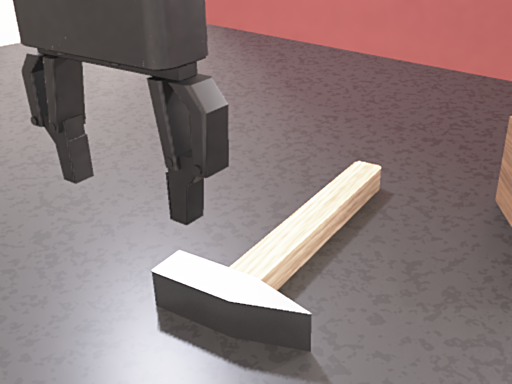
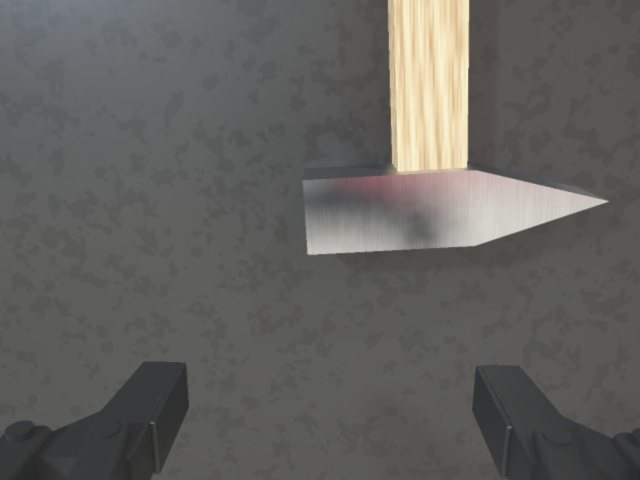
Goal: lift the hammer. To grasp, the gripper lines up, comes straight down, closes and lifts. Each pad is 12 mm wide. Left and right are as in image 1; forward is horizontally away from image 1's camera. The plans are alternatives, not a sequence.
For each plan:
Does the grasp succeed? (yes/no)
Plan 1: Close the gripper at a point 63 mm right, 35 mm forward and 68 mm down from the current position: yes
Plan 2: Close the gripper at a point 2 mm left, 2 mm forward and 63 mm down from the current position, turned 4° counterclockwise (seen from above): no
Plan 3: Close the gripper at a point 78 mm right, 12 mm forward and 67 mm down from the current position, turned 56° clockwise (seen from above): no
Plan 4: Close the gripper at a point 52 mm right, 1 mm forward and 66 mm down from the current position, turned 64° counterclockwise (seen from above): yes
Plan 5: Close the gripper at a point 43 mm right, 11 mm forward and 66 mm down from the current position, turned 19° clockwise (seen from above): no
